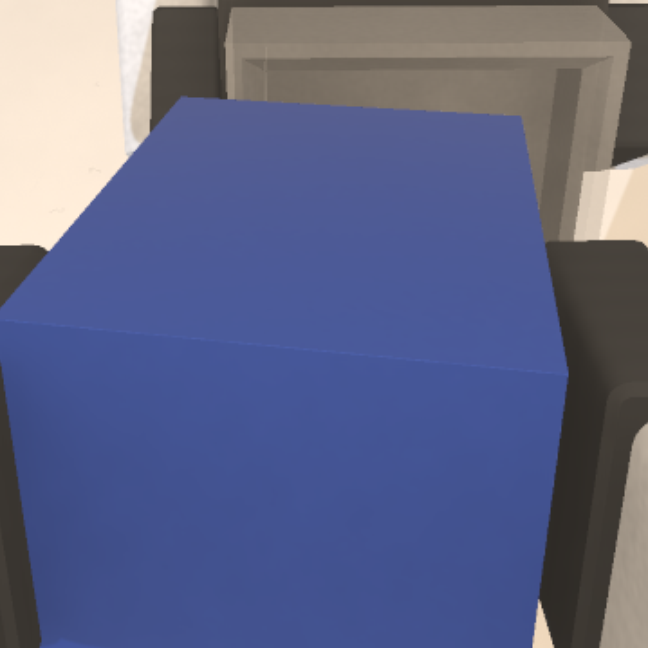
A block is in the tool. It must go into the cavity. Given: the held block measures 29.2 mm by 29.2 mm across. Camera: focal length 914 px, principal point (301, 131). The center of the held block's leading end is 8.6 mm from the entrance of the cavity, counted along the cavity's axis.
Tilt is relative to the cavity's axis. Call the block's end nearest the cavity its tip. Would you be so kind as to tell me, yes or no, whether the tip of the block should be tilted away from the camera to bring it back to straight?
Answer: No

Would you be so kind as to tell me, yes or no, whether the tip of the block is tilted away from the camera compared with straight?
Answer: Yes

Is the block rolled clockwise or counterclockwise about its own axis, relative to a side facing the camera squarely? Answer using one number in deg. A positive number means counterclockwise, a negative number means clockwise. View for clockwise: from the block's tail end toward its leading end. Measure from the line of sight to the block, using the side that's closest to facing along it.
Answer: 11

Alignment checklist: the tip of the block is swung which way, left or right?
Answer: right

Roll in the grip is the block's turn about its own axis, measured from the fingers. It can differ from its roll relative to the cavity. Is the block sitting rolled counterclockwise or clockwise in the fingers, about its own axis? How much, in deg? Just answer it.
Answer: 0°

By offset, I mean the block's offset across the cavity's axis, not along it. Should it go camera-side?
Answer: No.

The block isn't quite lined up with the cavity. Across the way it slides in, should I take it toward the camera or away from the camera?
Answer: away

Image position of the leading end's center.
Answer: (343, 256)

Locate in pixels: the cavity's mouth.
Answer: (417, 217)

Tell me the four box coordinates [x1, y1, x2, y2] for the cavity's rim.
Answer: [263, 76, 588, 340]

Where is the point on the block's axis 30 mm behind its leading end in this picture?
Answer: (286, 494)

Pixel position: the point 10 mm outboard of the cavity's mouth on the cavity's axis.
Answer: (431, 274)

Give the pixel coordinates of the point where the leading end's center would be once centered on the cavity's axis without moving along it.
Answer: (429, 266)

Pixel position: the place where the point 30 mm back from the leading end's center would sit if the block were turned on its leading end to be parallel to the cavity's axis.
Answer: (368, 525)

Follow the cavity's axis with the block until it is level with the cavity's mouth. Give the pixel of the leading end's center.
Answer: (338, 208)
